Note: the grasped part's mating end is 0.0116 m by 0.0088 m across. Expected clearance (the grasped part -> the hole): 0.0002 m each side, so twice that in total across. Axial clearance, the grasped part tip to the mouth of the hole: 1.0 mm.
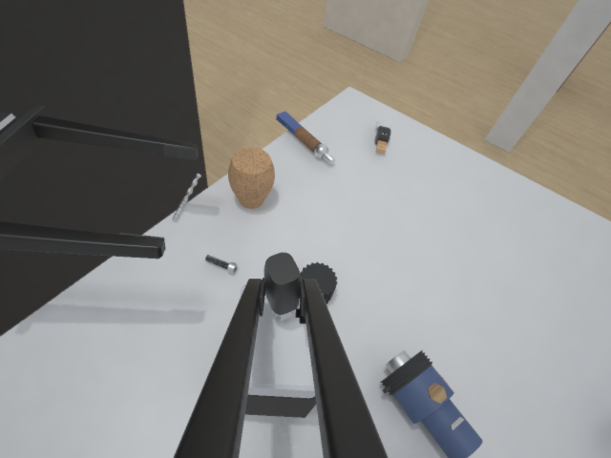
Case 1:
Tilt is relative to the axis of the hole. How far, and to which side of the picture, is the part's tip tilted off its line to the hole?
4° to the right

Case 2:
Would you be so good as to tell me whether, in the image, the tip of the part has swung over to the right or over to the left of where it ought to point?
It has swung 4° over to the right.

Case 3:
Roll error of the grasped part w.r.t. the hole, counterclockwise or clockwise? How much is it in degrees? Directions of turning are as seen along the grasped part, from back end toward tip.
Counterclockwise, 27°
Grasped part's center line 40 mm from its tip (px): (282, 274)
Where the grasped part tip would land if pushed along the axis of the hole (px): (281, 310)
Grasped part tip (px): (282, 309)
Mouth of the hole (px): (305, 313)
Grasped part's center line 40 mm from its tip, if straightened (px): (288, 274)

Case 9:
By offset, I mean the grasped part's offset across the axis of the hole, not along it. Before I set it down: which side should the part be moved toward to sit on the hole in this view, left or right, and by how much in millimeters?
Right, 13.2 millimeters

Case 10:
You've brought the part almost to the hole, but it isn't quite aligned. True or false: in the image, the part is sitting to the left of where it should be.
True
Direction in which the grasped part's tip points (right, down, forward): [-0.04, 0.59, 0.80]
